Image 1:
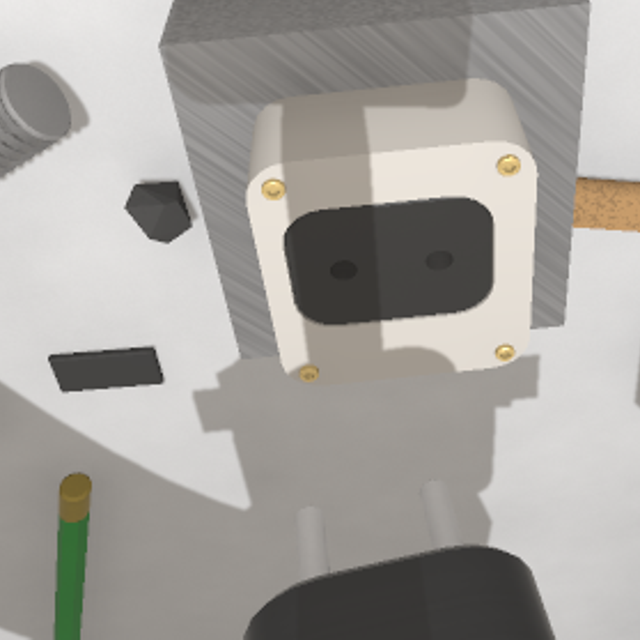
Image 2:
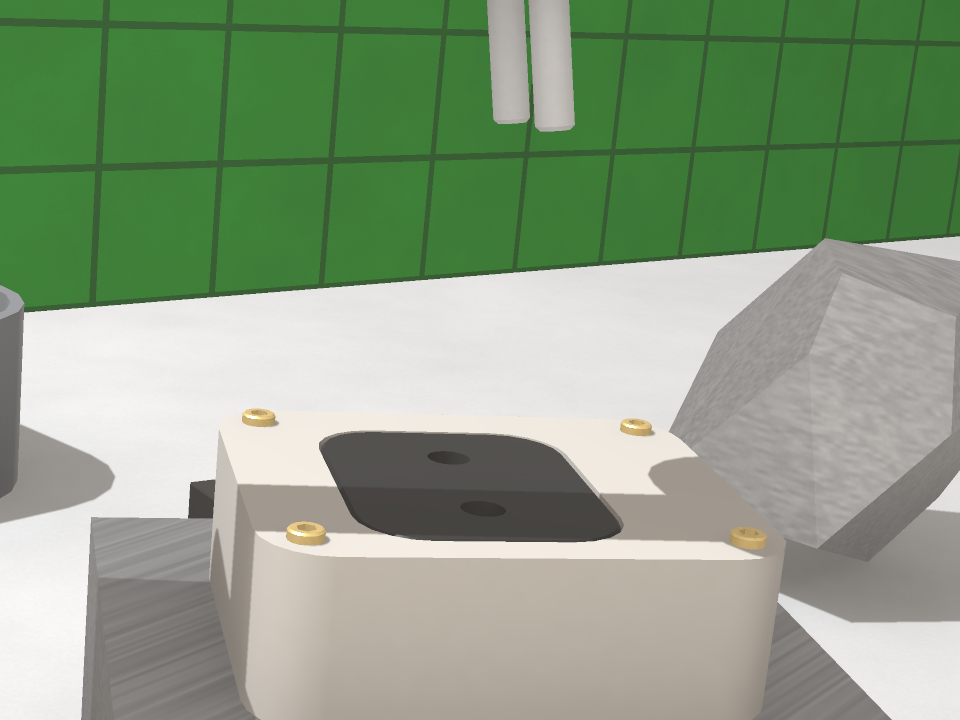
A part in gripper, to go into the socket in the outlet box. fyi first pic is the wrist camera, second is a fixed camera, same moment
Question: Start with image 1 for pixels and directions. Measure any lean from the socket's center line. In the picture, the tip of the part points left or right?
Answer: left
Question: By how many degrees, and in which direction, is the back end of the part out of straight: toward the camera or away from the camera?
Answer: 8°, toward the camera
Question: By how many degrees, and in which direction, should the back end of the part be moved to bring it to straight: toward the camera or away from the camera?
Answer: 8°, away from the camera
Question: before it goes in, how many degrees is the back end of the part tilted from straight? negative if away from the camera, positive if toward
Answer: +8°
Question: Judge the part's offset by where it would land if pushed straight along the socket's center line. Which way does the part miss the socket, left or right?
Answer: left
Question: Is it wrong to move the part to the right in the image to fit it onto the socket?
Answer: No
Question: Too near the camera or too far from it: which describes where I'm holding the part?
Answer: Too far from it.
